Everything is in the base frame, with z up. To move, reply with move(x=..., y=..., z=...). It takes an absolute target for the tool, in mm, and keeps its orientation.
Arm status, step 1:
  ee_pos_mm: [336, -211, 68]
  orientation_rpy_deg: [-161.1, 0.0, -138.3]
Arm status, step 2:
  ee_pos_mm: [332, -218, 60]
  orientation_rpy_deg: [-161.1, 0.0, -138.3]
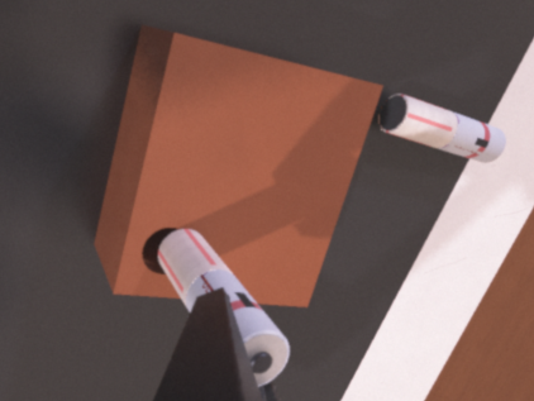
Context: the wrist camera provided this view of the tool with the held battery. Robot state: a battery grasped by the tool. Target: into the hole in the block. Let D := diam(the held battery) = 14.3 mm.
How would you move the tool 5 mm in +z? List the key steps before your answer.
Now at [332, -218, 60]
Move by [0, 0, 5]
x: 332 + 0 = 332
y: -218 + 0 = -218
z: 60 + 5 = 65
Answer: move(x=332, y=-218, z=65)
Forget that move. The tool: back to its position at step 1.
move(x=336, y=-211, z=68)
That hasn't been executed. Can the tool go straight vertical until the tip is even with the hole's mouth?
move(x=332, y=-218, z=60)
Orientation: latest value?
[-161.1, 0.0, -138.3]
